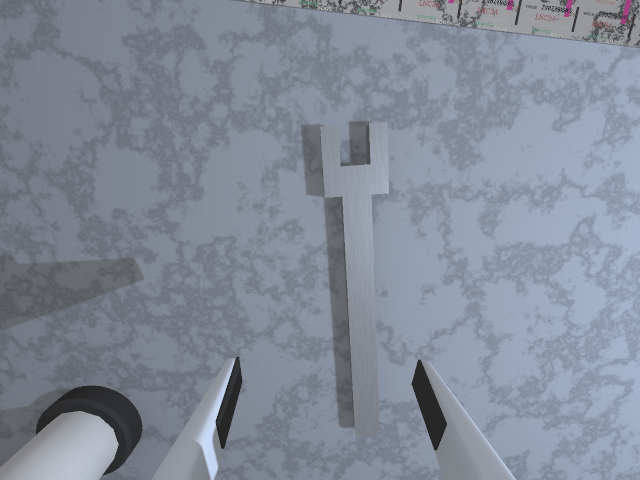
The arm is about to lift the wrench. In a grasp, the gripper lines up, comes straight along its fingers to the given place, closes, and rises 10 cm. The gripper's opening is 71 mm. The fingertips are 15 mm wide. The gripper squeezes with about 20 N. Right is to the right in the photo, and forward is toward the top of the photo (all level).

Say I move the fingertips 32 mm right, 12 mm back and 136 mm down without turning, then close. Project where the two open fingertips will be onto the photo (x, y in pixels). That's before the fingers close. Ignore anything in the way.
(317, 281) and (395, 283)

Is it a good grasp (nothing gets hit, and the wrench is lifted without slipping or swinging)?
Yes.
